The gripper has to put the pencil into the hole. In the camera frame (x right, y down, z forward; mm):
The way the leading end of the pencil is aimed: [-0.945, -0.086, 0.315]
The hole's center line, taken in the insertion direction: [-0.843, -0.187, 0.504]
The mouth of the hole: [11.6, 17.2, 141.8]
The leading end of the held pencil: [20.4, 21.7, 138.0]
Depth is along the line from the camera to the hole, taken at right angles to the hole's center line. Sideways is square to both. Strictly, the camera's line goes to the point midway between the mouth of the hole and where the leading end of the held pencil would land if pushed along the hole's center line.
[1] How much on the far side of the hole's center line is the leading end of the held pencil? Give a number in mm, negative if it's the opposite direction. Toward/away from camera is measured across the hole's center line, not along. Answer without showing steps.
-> 2
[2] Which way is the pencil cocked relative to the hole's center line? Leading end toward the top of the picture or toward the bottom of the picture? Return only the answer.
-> Down
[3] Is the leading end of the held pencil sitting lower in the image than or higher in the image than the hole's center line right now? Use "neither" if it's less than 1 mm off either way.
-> Lower
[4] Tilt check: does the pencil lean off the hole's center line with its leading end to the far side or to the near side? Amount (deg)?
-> Near side, 10.8°
